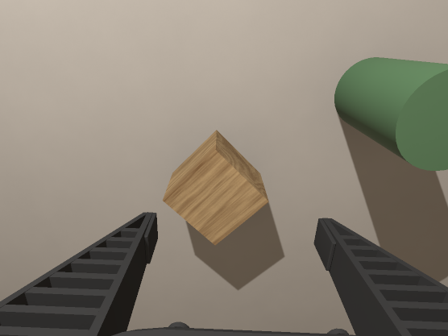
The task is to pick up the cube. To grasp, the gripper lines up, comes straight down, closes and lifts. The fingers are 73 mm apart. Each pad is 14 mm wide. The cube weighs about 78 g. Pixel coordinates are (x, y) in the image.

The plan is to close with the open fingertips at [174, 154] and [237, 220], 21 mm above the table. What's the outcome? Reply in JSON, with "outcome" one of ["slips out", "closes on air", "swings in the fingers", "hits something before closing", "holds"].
{"outcome": "holds"}
